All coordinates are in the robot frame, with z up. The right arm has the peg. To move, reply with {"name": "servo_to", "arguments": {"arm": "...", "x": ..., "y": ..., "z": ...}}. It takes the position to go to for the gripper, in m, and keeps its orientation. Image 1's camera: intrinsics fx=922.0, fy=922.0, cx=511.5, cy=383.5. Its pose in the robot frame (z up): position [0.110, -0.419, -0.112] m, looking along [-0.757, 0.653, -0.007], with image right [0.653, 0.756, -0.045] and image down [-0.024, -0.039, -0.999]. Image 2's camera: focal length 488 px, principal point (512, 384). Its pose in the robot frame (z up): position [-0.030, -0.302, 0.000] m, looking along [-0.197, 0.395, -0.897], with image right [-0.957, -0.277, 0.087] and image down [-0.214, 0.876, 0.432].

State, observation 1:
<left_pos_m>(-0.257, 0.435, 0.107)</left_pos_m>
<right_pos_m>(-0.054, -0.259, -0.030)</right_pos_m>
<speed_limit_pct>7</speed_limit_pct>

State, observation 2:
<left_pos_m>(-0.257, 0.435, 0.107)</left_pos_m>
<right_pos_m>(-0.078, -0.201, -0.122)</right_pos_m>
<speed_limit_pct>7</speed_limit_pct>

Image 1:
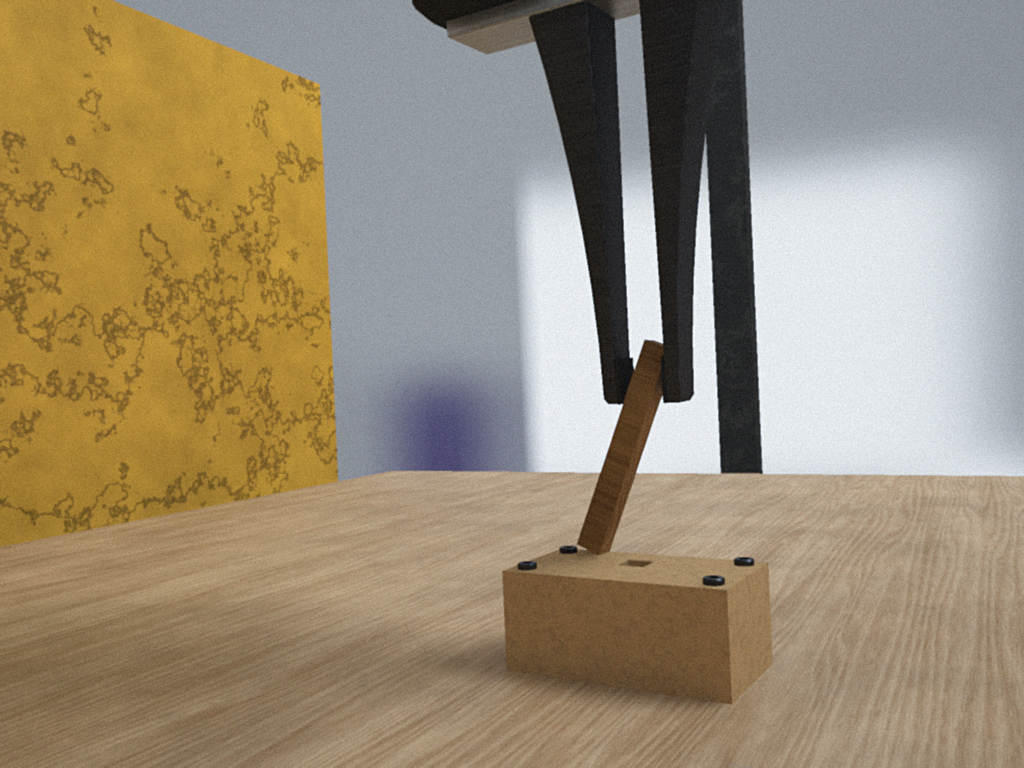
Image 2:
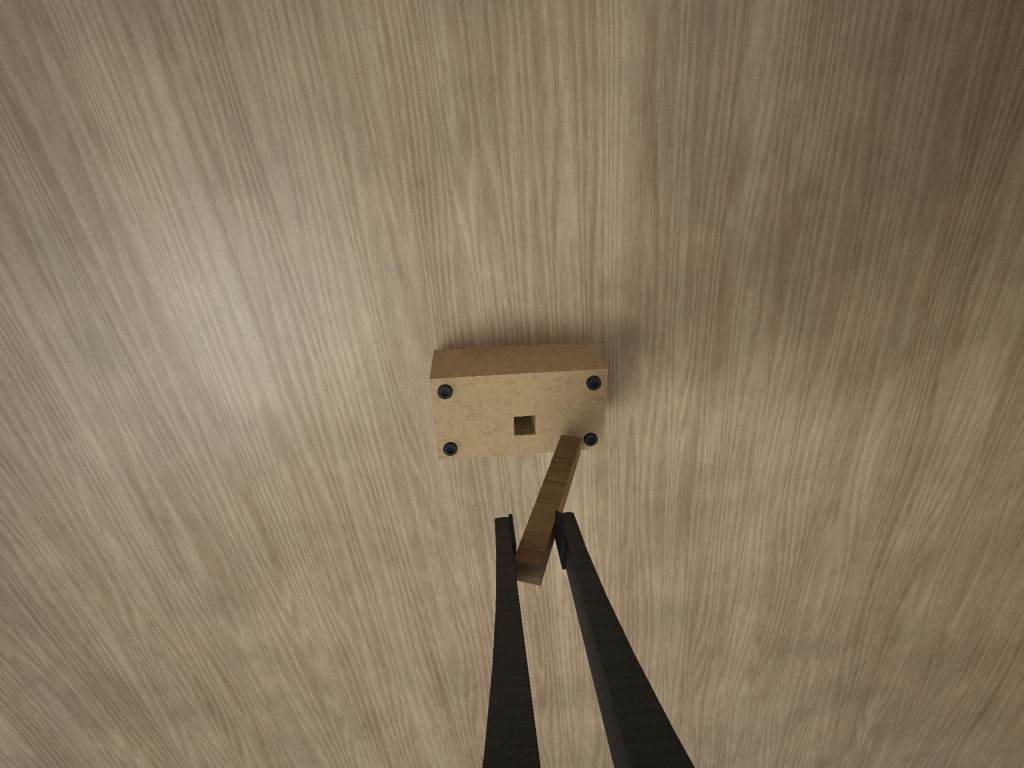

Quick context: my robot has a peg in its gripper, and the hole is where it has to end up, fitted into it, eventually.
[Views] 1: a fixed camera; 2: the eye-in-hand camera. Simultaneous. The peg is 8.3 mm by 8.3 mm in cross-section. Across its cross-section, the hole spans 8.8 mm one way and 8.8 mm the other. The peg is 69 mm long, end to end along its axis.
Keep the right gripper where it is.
{"name": "servo_to", "arguments": {"arm": "right", "x": -0.078, "y": -0.201, "z": -0.122}}

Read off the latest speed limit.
7%

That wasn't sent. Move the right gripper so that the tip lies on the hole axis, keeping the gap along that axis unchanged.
{"name": "servo_to", "arguments": {"arm": "right", "x": -0.057, "y": -0.204, "z": -0.122}}
